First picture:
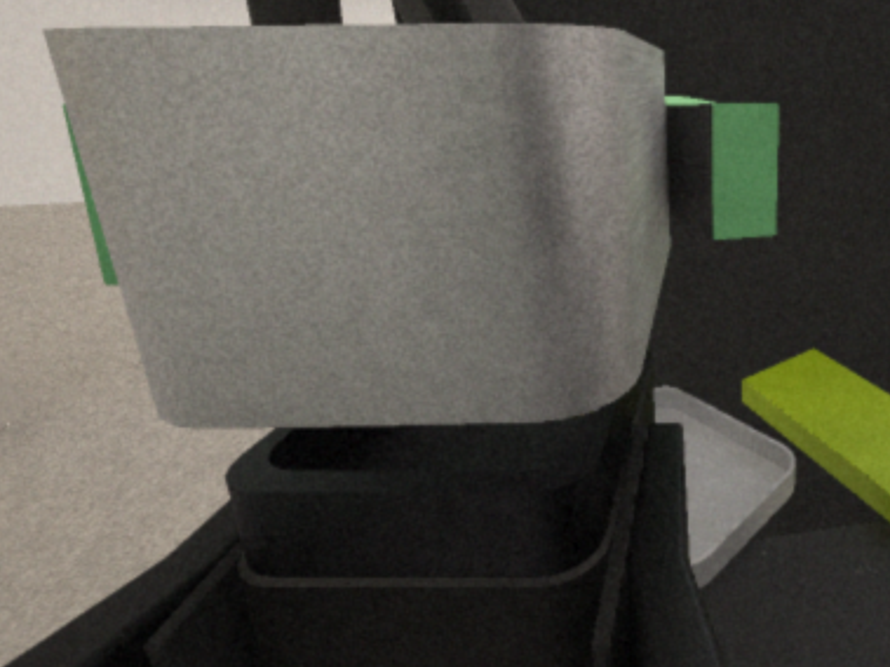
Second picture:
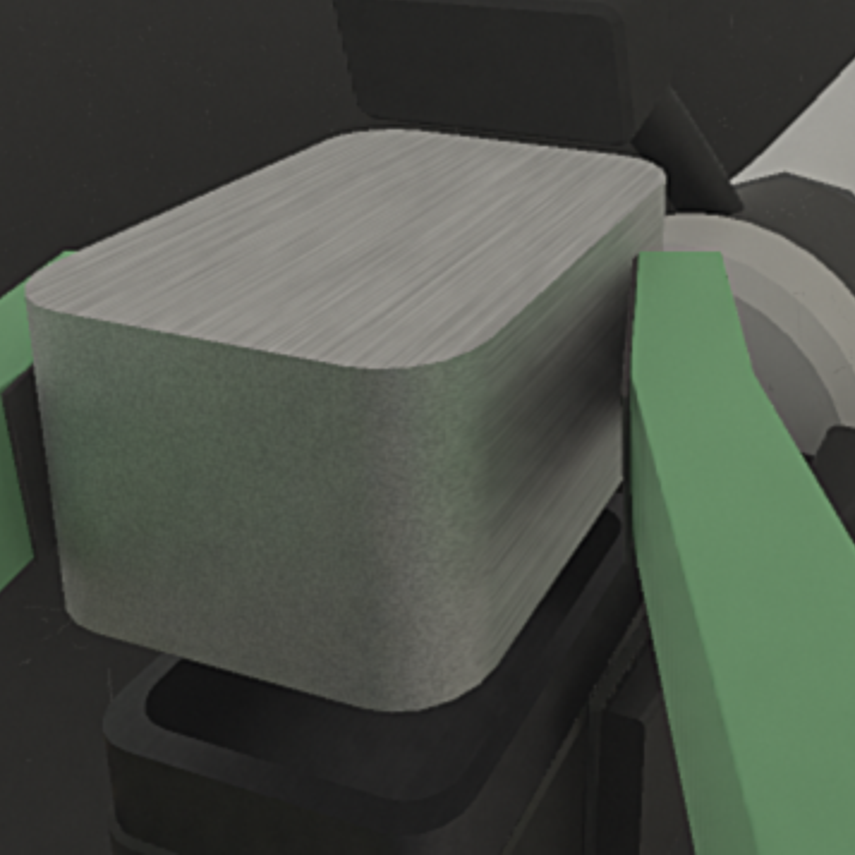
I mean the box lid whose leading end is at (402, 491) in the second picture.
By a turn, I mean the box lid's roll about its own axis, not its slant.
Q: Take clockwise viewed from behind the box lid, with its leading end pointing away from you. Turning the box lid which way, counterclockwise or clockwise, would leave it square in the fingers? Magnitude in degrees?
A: counterclockwise, 18°
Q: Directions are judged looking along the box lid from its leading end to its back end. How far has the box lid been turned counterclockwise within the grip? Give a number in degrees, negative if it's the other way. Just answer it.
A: 18
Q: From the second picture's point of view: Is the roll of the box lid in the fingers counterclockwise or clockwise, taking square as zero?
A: clockwise
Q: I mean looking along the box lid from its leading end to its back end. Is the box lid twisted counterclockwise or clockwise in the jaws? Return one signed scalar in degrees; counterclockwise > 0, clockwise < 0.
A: 18
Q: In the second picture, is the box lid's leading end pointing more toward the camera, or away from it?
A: away
